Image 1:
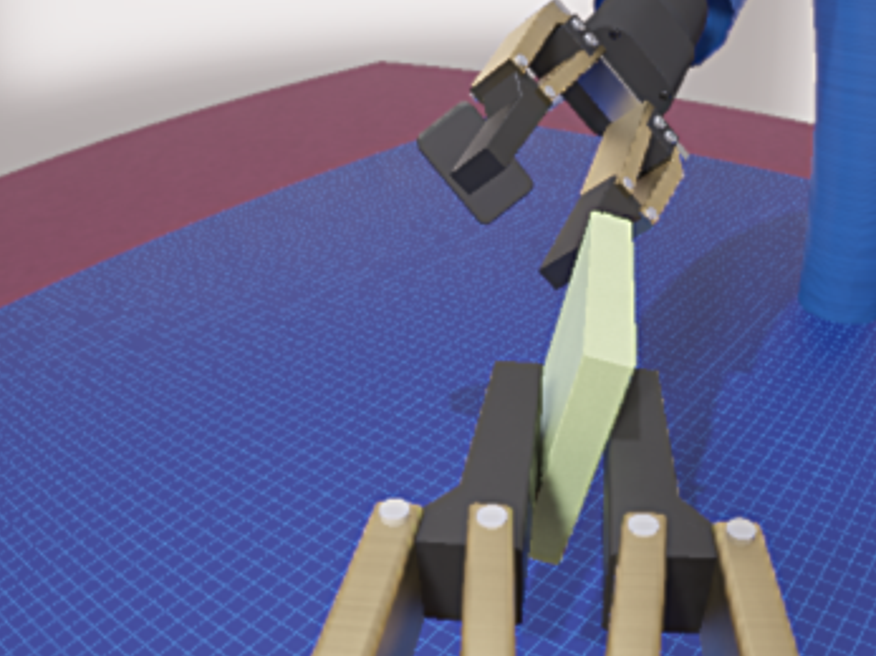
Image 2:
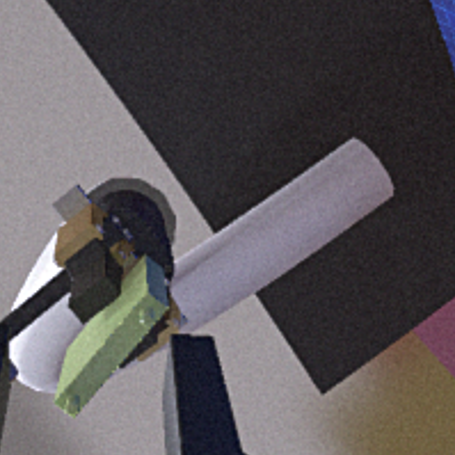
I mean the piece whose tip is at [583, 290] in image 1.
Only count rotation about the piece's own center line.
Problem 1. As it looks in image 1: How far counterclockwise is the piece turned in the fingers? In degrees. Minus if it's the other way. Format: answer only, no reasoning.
-13

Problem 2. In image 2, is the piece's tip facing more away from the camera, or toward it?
toward

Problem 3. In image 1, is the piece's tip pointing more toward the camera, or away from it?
away
